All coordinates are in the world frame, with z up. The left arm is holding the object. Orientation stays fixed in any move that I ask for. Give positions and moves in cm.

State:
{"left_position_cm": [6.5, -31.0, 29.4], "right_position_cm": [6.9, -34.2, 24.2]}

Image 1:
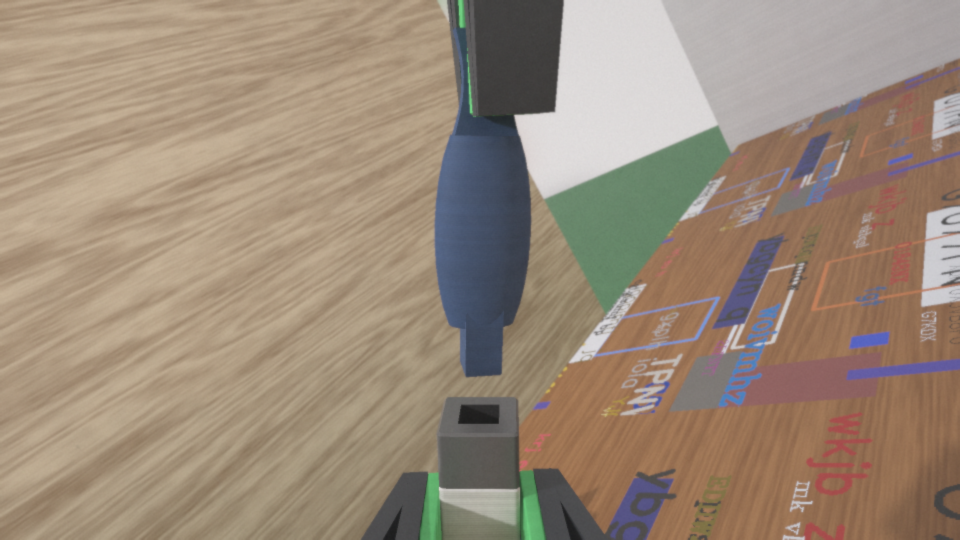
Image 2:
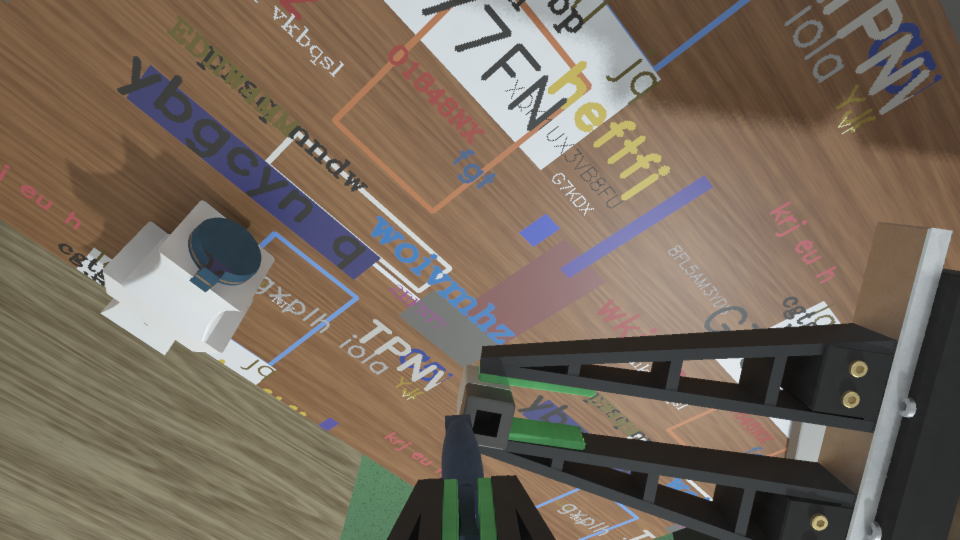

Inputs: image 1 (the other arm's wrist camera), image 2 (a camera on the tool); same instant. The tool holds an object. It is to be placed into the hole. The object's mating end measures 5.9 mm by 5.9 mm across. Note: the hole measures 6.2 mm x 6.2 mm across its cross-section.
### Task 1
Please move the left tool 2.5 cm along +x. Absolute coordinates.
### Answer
[9.0, -31.0, 29.4]
